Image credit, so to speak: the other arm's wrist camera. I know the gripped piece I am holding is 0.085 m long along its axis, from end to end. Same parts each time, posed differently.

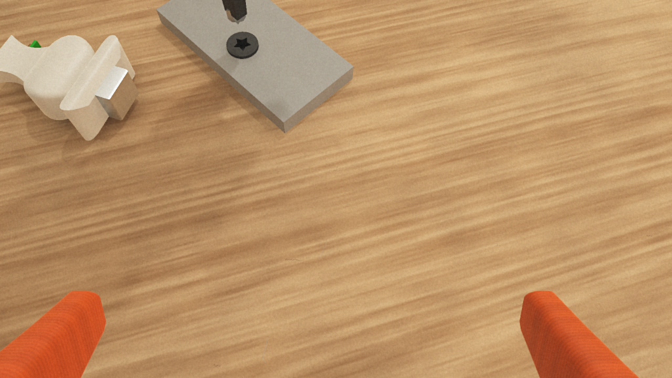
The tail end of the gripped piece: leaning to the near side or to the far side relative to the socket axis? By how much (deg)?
0.0°
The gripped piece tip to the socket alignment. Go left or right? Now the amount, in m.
0.0000 m
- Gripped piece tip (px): (237, 20)
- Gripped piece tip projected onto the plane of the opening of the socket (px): (242, 43)

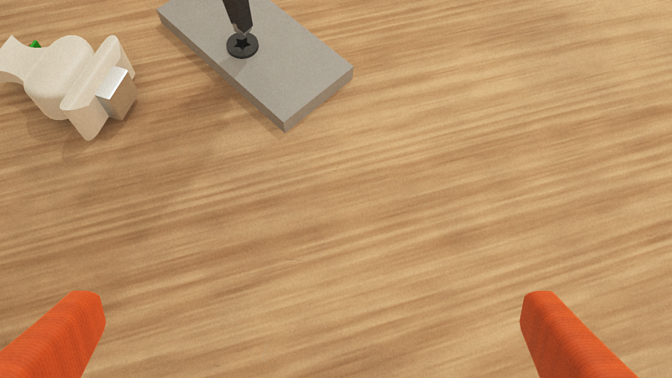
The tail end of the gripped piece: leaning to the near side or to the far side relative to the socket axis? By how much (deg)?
Near side, 2.9°
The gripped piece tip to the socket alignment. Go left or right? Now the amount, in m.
Left, 0.0020 m
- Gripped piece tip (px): (244, 31)
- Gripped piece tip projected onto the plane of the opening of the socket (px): (247, 46)

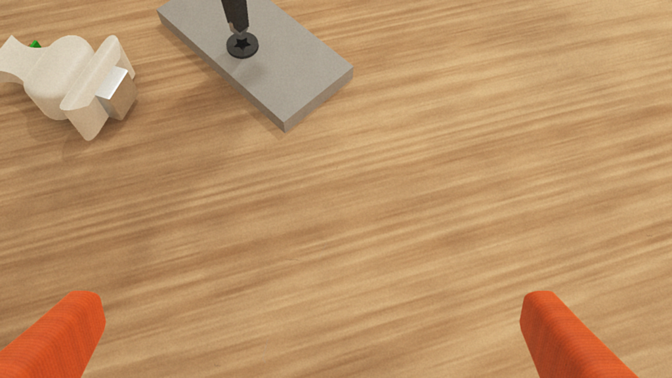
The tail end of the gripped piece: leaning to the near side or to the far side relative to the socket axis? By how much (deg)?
0.0°
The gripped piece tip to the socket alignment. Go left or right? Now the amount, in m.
0.0000 m
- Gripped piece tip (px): (239, 32)
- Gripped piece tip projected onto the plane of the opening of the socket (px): (242, 43)

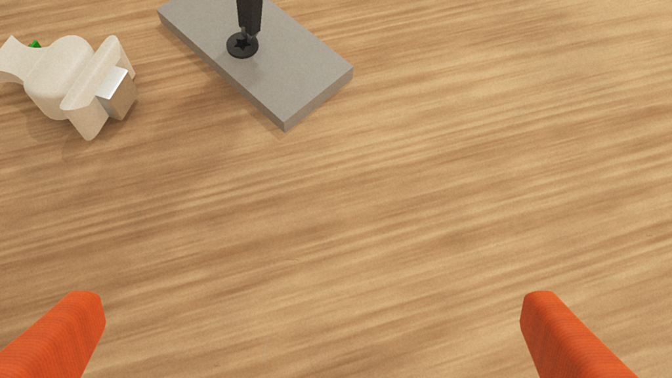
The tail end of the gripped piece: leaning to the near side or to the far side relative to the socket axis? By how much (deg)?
Far side, 1.7°
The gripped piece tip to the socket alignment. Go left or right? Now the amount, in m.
Left, 0.0044 m
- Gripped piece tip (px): (249, 36)
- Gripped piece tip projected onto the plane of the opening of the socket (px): (250, 38)

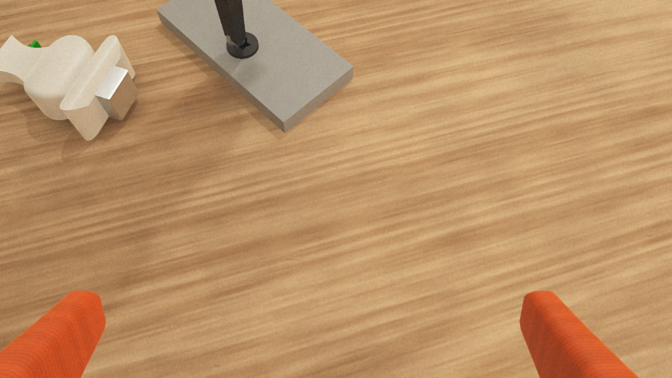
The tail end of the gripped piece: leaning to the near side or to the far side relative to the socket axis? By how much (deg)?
Near side, 0.2°
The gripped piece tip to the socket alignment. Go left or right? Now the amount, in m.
Right, 0.0027 m
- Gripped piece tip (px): (236, 44)
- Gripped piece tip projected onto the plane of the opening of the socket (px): (237, 47)

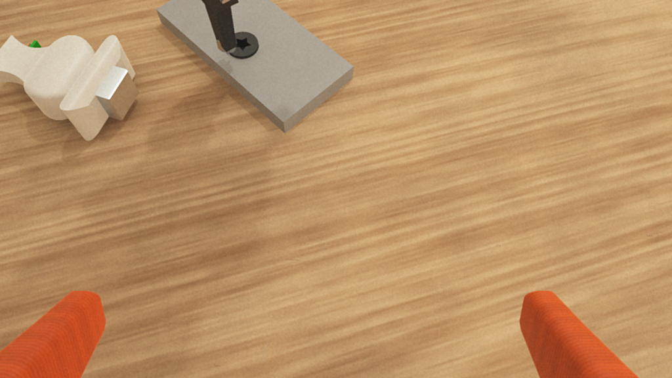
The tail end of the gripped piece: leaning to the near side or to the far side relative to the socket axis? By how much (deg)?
0.0°
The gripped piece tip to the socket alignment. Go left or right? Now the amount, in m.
Right, 0.0074 m
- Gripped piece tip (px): (228, 50)
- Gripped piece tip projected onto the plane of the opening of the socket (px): (229, 57)

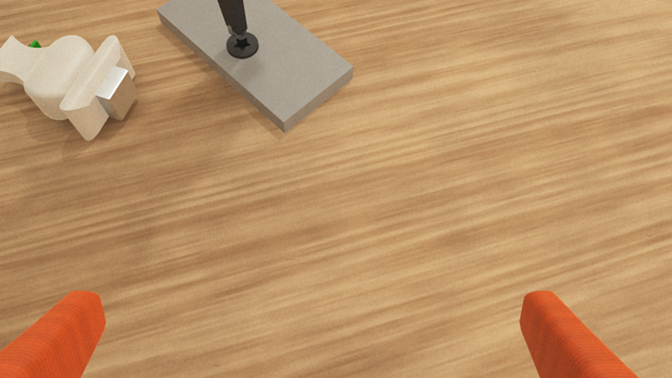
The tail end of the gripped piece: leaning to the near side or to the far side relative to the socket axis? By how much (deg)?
Near side, 2.9°
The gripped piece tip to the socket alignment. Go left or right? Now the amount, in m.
Right, 0.0008 m
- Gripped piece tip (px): (238, 34)
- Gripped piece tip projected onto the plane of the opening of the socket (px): (240, 41)

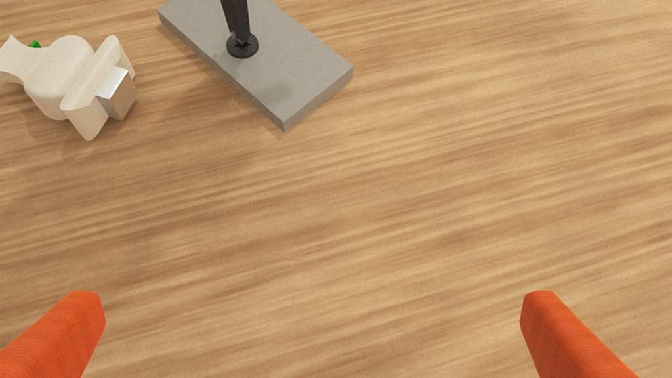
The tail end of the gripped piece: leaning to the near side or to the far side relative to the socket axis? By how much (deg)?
0.0°
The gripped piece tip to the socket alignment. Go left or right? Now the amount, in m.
0.0000 m
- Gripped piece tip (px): (241, 40)
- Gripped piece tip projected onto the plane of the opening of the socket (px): (242, 43)
